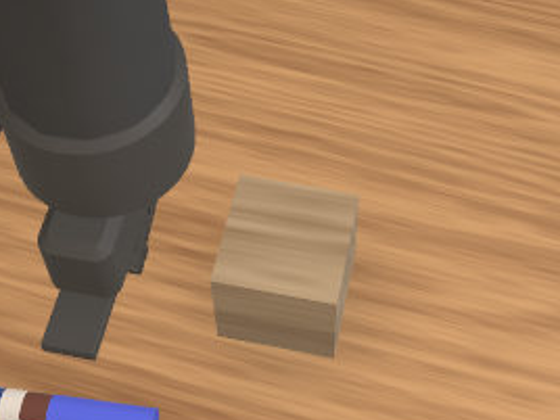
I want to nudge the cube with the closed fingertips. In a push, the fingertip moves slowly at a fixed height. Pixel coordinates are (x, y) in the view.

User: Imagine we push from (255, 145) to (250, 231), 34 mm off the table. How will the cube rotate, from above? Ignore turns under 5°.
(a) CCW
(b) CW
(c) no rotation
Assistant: a

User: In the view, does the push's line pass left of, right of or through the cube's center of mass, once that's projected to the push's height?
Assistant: Left of it

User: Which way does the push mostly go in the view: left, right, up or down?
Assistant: down
